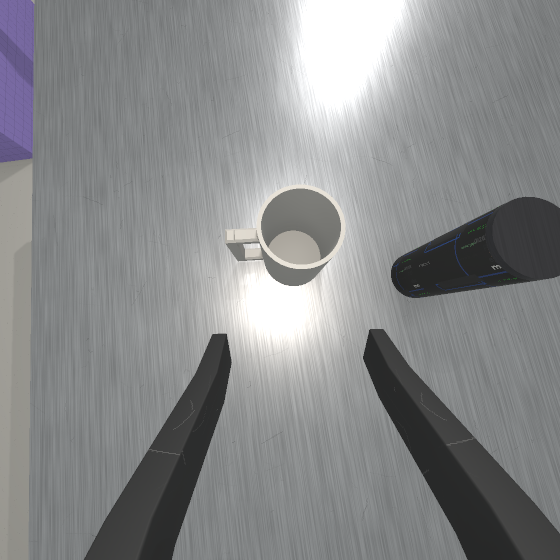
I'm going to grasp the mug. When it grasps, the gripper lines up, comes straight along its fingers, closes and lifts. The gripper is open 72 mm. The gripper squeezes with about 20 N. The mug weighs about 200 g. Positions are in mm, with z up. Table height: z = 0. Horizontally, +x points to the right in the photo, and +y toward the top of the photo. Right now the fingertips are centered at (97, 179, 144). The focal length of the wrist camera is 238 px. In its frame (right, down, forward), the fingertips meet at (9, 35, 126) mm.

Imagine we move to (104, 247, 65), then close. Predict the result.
It's held firmly, and lifts cleanly.

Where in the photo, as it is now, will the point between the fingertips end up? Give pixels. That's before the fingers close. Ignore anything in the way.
(297, 258)

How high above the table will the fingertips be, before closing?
65 mm
